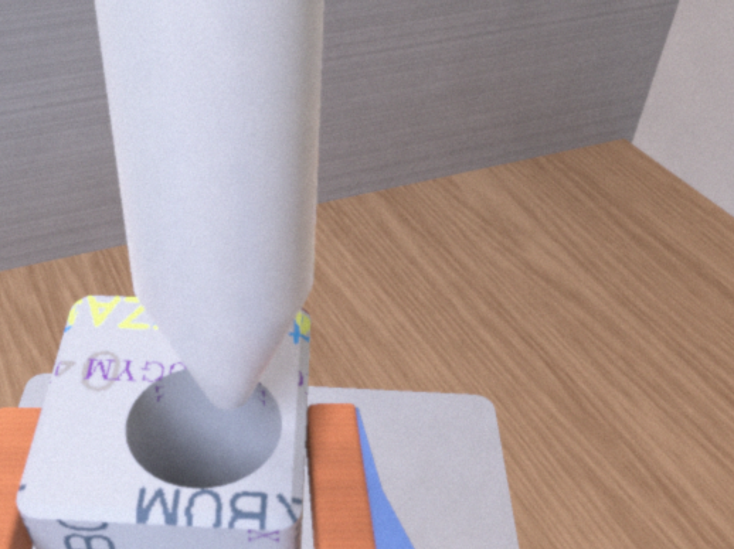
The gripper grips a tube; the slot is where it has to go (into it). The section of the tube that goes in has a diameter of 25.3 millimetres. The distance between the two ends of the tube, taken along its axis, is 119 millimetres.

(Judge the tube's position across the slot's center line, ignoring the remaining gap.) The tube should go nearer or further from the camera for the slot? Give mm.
Further, 3 mm.
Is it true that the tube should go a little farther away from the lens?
Yes
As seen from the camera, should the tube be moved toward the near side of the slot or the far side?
far
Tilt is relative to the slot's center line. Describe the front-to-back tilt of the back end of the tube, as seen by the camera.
Leaning away from the camera
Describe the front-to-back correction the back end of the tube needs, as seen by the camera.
Leaning toward the camera
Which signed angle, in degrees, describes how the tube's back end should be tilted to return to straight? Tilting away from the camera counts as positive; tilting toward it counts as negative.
-7°
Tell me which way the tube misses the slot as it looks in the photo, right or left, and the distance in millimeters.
Right, 5 millimeters
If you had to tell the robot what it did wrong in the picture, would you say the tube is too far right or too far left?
I'd say it's too far right.
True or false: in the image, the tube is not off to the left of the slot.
True
